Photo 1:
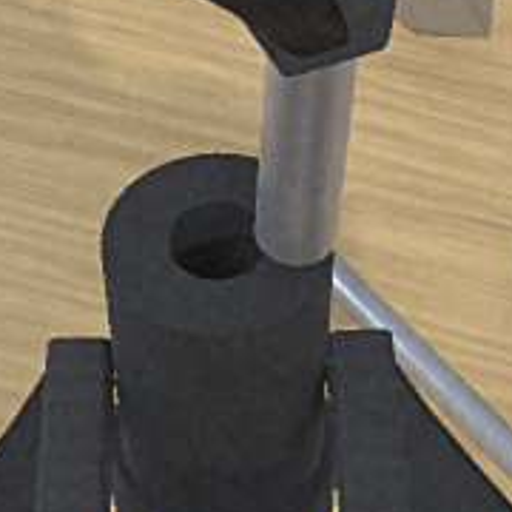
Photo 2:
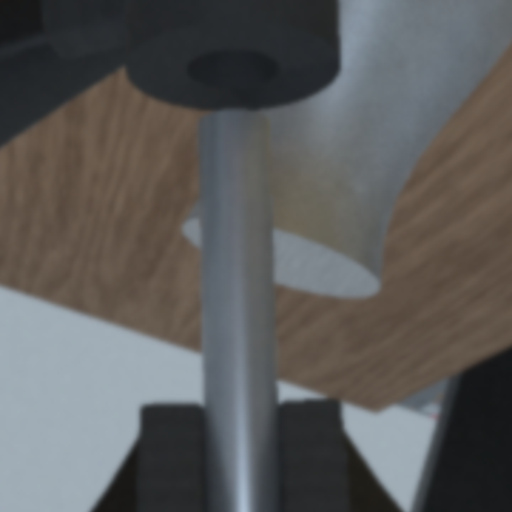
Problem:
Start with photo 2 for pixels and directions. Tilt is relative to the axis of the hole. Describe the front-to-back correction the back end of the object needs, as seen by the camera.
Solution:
Leaning toward the camera
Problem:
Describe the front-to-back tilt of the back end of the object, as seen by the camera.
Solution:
Leaning away from the camera
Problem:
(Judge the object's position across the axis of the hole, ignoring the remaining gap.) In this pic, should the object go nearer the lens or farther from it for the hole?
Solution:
Nearer
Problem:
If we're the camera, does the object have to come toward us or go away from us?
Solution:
toward us
